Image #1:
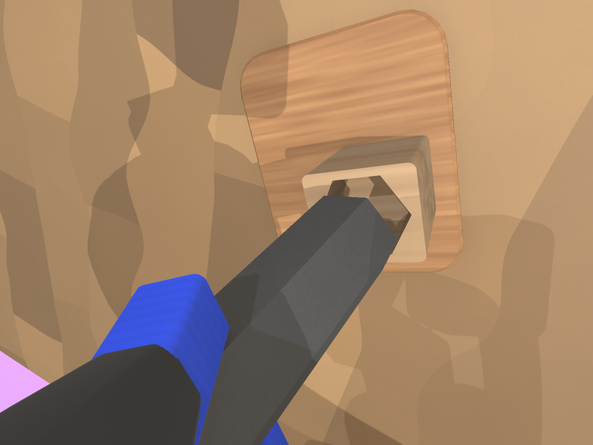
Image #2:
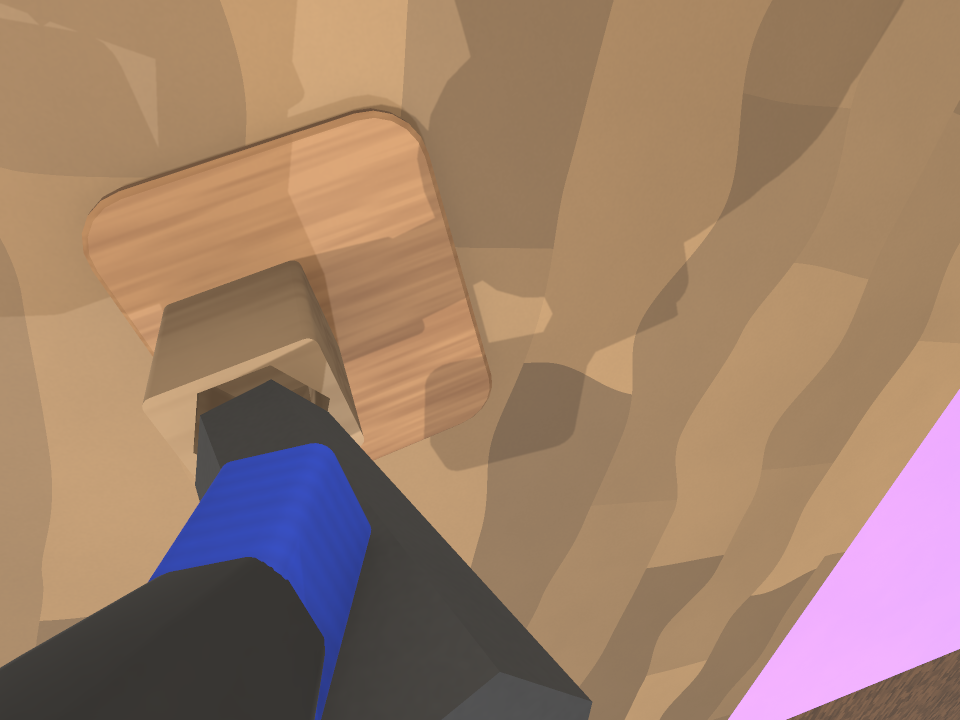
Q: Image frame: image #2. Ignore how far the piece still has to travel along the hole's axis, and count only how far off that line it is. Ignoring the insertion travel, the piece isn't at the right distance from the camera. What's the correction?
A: Move it farther from the camera.
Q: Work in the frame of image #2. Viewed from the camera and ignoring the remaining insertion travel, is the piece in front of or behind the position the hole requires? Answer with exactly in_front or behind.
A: in_front
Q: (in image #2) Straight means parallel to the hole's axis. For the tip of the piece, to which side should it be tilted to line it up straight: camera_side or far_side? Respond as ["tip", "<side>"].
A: ["tip", "camera_side"]
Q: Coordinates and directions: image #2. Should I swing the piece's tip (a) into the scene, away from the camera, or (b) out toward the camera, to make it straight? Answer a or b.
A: b
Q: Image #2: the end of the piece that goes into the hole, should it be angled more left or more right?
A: right
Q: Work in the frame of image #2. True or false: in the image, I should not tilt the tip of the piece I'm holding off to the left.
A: True
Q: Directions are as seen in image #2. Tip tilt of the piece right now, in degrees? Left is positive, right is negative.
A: +11°
